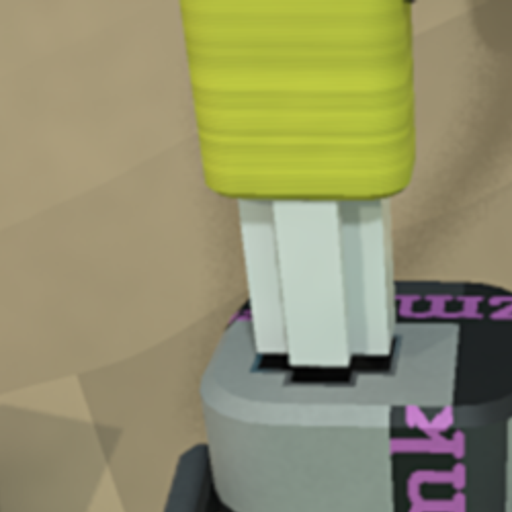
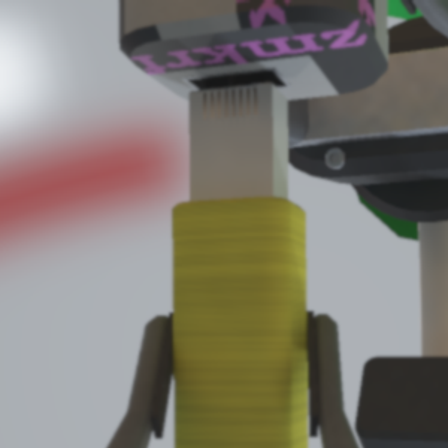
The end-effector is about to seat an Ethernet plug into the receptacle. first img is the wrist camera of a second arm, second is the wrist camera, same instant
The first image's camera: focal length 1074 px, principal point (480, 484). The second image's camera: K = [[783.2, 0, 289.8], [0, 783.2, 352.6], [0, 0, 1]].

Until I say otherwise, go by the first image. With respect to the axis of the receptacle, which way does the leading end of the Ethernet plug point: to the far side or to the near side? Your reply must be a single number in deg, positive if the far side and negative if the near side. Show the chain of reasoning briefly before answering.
If it were straight, the Ethernet plug would be seen about 64° from end-on
It's seen about 64° from end-on
Its tail end leans 64 - 64 = 0°
Answer: 0
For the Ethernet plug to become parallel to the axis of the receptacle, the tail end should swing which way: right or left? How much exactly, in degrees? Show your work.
Leading end at (328, 338)
20 mm back along its center line: (309, 113)
If it were straight, that would be at (310, 113)
The difference has a component of 0.7 px left
At about 12.6 px/mm, that's 0.7 / 12.6 = 0.1 mm
Its tail end leans asin(0.1 / 20) = 0° that way
Answer: 0°
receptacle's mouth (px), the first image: (328, 353)
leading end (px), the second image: (238, 94)
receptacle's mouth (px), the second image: (237, 82)
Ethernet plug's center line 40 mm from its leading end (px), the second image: (241, 393)
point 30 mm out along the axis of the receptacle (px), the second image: (240, 307)
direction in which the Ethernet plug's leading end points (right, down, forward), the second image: [-0.01, -1.00, -0.01]
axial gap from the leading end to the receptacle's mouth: 1.5 mm
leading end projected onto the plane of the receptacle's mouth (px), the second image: (238, 82)
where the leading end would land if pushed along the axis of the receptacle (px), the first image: (329, 353)
